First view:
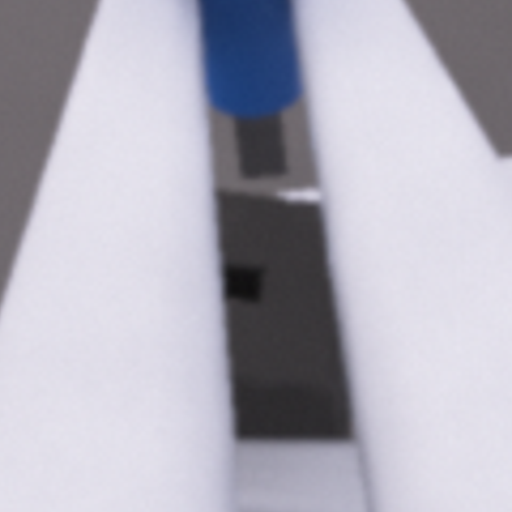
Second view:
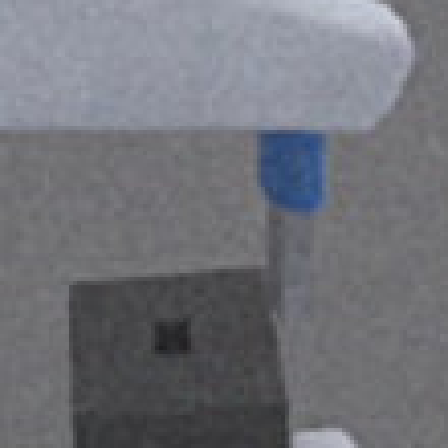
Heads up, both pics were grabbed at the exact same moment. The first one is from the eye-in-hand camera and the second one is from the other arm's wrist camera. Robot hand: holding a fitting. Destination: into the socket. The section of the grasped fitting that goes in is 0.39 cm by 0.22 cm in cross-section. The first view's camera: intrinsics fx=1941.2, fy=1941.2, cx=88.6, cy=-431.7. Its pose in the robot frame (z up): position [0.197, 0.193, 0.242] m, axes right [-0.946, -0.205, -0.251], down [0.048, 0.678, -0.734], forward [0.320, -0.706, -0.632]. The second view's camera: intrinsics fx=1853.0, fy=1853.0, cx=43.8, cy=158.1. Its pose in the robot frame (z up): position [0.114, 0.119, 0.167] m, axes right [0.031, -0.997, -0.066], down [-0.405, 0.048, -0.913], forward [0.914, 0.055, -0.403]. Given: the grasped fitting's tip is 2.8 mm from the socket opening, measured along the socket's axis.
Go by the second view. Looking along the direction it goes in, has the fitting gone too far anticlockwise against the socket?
Yes

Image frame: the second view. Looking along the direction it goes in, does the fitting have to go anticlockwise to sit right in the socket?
No

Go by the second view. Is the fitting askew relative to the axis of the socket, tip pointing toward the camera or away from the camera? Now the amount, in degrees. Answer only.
away, 0.1°

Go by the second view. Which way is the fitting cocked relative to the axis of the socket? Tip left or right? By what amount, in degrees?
left, 2.8°

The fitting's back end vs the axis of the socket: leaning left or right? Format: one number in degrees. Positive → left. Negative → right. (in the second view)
-2.8

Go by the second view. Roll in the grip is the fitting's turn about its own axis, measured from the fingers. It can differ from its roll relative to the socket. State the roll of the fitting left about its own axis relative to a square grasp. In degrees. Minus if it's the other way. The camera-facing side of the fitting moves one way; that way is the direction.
0.0

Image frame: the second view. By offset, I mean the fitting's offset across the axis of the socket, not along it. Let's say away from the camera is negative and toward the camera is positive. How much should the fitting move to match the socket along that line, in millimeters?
-1.1 mm

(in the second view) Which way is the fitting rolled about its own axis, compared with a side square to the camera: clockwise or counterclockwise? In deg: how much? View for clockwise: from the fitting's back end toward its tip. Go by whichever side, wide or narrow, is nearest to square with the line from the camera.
Hard to tell from this view: somewhere between 10.0° counterclockwise and 42.0° counterclockwise. I'd look again from closer, or from another side.
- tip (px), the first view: (263, 166)
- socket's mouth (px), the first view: (234, 281)
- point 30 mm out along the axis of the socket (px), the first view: (200, 90)
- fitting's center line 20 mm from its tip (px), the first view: (247, 26)
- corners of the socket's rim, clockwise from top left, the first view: (210, 262), (263, 268), (259, 301), (205, 294)
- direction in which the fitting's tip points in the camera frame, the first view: [0.12, 0.74, 0.66]
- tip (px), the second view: (288, 308)
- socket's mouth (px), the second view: (172, 336)
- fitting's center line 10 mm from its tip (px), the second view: (289, 197)
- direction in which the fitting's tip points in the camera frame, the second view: [0.06, 0.85, 0.52]
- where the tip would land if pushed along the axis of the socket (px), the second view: (290, 338)
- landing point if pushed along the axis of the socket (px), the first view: (265, 182)
